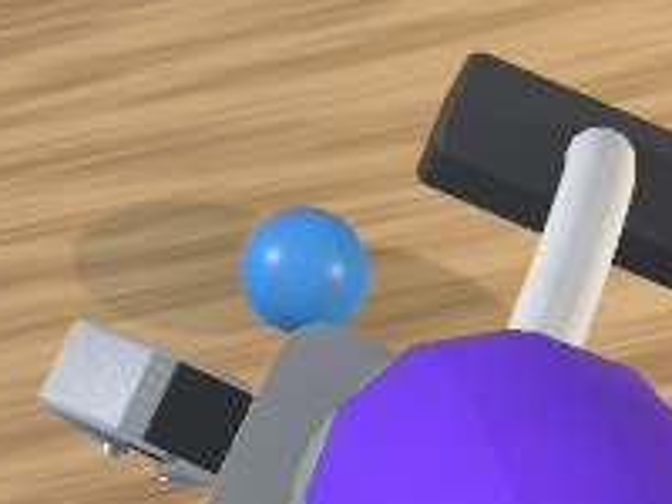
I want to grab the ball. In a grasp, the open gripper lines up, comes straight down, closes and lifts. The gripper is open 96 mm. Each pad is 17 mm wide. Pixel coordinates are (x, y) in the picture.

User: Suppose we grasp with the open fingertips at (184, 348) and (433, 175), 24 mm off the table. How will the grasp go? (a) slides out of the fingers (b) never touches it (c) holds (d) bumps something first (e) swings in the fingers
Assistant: c
